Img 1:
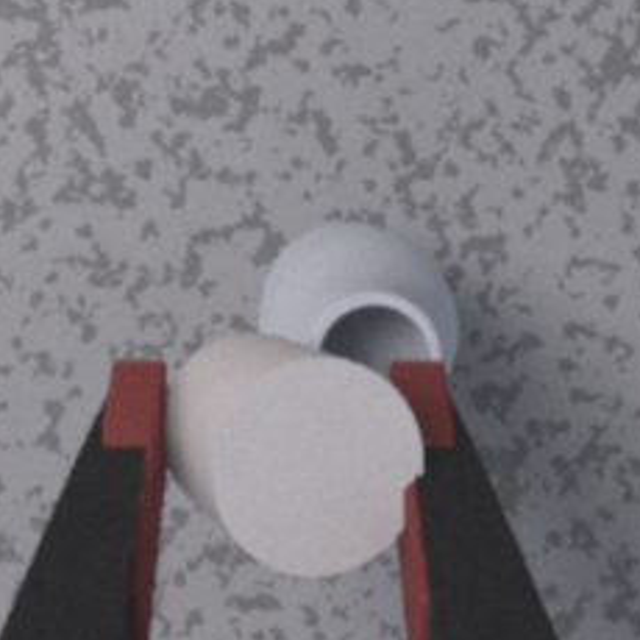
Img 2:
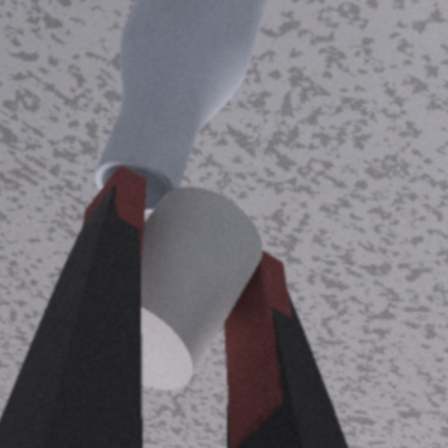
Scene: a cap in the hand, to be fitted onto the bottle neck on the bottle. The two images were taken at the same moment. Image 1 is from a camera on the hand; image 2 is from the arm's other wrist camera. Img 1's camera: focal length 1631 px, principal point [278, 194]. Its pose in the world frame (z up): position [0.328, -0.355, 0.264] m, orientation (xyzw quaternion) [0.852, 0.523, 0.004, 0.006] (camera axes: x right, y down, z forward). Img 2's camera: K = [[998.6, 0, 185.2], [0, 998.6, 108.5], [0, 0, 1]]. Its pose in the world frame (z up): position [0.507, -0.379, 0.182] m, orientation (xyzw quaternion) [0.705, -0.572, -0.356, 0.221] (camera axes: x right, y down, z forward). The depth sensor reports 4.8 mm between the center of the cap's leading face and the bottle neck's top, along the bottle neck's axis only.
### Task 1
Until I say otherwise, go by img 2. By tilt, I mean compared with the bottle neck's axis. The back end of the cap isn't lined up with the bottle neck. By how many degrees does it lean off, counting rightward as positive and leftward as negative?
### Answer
-13.6°
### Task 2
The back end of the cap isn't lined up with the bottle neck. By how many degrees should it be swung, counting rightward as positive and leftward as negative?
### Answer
+13.6°
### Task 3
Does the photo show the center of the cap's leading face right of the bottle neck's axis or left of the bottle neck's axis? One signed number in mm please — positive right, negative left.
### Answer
16.0
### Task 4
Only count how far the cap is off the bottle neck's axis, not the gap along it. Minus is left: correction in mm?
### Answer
-16.0 mm
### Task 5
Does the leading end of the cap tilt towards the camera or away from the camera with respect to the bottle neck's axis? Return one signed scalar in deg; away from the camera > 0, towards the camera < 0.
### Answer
4.7
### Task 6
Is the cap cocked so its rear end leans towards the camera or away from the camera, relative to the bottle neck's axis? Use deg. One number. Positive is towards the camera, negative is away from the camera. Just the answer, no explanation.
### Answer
4.7
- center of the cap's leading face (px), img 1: [251, 425]
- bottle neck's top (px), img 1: [374, 361]
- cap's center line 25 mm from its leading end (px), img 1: [308, 460]
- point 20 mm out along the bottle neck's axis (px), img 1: [385, 383]
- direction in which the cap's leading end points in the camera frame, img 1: [-0.25, 0.00, 0.97]
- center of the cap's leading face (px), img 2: [210, 230]
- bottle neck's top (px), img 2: [134, 187]
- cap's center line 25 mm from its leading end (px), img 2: [145, 327]
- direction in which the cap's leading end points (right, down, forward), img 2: [0.45, -0.57, 0.68]
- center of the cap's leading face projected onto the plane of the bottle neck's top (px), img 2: [215, 210]
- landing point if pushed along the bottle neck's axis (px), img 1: [251, 419]
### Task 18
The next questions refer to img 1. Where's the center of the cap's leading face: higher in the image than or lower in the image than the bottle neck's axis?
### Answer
lower
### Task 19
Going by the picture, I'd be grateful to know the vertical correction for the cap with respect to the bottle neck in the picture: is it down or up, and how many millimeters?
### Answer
Up, 6.9 mm
